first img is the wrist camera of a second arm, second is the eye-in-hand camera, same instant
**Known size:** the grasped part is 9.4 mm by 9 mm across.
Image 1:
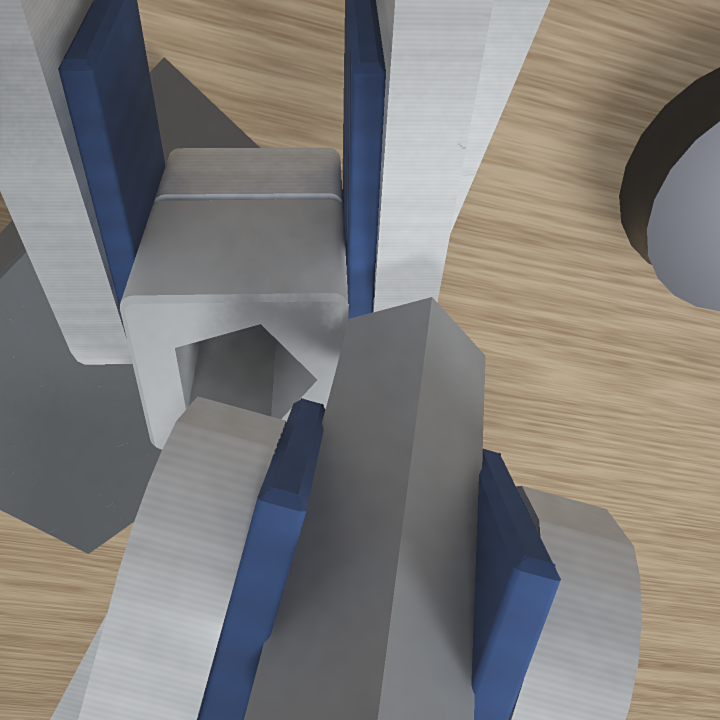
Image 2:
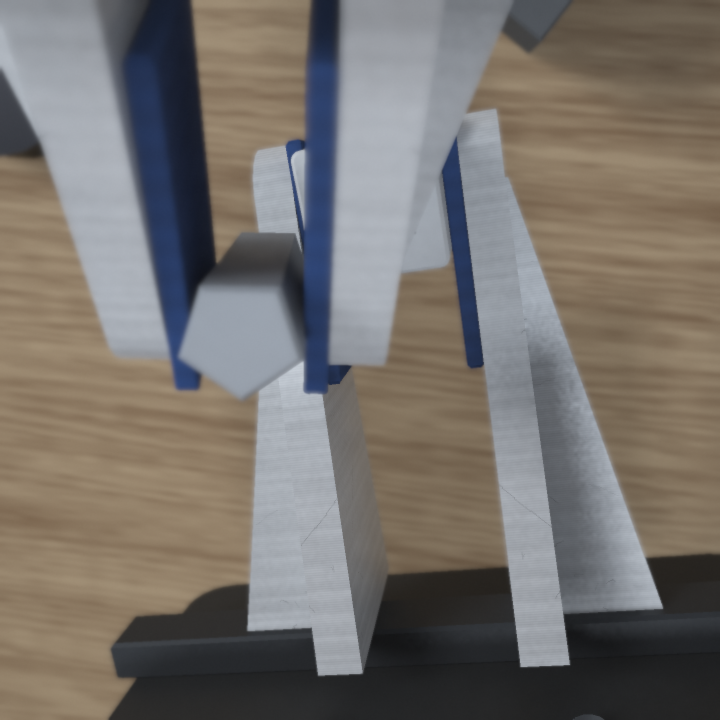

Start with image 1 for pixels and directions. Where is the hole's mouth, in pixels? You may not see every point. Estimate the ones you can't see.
(242, 381)
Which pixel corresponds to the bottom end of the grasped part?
(412, 350)
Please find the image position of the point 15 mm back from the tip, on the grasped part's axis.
(386, 524)
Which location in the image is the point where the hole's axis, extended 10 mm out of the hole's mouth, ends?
(230, 486)
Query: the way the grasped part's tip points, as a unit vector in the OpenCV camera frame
[0.14, -0.63, 0.76]
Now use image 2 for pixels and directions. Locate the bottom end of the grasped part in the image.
(268, 268)
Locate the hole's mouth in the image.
(370, 210)
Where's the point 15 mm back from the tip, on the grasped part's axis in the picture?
(257, 298)
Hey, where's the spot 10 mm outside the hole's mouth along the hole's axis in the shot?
(357, 224)
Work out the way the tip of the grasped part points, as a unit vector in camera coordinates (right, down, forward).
[-0.05, -0.30, 0.95]
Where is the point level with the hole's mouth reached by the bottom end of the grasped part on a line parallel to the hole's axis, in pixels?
(273, 265)
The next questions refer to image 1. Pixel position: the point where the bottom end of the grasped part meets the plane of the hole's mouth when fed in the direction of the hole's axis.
(409, 333)
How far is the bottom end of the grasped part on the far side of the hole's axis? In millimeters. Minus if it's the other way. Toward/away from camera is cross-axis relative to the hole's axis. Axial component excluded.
-4.3
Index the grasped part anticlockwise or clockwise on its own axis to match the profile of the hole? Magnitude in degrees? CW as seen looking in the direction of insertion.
6.0 degrees clockwise
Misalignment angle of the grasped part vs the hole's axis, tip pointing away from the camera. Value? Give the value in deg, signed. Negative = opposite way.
0.4
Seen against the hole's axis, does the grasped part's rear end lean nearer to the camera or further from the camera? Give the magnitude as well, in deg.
0.4 degrees nearer
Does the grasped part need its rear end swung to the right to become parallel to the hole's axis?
yes
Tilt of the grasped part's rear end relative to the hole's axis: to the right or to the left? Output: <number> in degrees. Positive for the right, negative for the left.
-10.7
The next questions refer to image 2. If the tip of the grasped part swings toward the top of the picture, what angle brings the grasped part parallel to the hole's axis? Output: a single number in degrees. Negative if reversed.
1.4
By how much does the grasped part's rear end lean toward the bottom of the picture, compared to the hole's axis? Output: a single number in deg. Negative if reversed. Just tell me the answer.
-1.4
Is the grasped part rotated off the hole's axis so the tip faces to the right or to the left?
left
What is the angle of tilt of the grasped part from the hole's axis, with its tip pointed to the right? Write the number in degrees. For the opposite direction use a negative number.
-10.6
